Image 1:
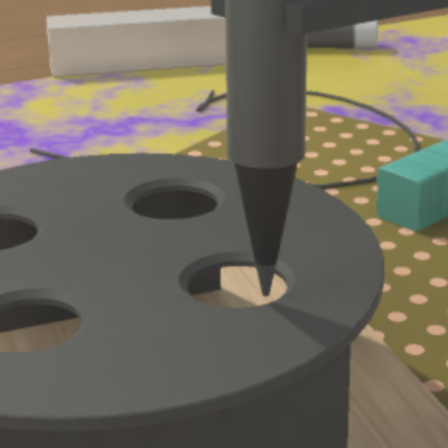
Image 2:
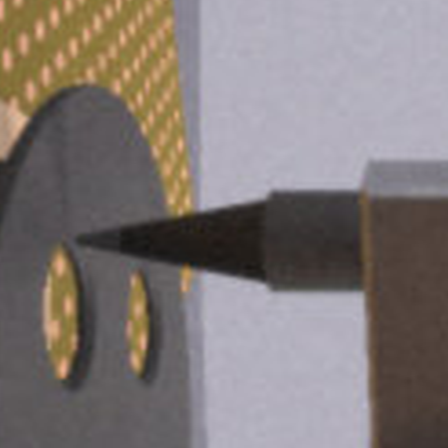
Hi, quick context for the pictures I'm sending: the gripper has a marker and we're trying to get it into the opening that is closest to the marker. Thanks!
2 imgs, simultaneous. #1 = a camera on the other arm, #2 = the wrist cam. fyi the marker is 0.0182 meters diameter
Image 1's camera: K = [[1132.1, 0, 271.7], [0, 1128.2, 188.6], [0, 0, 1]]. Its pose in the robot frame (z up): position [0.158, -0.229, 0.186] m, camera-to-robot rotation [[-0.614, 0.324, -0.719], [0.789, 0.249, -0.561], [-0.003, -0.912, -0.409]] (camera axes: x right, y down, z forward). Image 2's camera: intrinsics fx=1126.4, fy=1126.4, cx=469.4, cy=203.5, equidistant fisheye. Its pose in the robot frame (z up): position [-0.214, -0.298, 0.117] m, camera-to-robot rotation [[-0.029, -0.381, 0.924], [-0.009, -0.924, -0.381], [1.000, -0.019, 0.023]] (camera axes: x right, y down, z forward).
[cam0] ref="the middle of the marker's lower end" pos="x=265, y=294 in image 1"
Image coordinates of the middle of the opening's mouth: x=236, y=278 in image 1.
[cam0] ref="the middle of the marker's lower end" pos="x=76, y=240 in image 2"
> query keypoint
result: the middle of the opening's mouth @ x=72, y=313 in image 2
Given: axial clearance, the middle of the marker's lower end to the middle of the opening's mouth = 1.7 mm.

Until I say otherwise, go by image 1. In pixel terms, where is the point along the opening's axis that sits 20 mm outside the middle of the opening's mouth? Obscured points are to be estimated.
x=235, y=207
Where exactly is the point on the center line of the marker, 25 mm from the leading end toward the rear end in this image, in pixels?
x=266, y=201
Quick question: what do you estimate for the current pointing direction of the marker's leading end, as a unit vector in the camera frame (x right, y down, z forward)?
[0.00, 0.92, 0.39]
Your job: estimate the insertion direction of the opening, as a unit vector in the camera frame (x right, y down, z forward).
[0.00, 0.91, 0.41]
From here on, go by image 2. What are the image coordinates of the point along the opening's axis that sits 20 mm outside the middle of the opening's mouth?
x=175, y=313
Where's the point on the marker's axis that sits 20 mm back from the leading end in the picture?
x=180, y=240
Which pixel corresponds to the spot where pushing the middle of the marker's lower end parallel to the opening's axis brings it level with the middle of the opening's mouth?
x=68, y=240
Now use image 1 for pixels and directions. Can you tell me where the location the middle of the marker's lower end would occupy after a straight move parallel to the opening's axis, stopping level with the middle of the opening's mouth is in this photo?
x=265, y=300
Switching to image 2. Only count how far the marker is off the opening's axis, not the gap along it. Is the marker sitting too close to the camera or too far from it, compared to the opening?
Too close
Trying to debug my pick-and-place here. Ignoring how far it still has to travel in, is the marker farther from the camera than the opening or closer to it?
Closer
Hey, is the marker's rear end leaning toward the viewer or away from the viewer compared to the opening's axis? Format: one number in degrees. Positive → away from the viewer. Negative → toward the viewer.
-1
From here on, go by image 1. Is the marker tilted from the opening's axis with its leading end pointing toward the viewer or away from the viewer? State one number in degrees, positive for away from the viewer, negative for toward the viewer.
-1
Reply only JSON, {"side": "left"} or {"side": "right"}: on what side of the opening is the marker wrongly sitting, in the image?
{"side": "right"}
